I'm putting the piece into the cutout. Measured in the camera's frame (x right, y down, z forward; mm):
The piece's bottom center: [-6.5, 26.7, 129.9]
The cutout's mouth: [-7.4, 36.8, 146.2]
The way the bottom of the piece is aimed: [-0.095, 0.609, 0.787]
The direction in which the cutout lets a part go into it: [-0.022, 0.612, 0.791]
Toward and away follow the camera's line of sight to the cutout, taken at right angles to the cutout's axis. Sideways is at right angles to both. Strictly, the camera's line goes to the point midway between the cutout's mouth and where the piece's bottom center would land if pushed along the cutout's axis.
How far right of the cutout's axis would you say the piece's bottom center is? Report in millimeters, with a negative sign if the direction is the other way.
0
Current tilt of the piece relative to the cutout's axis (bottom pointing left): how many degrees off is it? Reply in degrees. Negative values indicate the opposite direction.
+4.2
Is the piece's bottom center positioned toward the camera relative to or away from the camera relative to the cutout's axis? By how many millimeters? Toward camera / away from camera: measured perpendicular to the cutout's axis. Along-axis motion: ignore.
2 mm toward
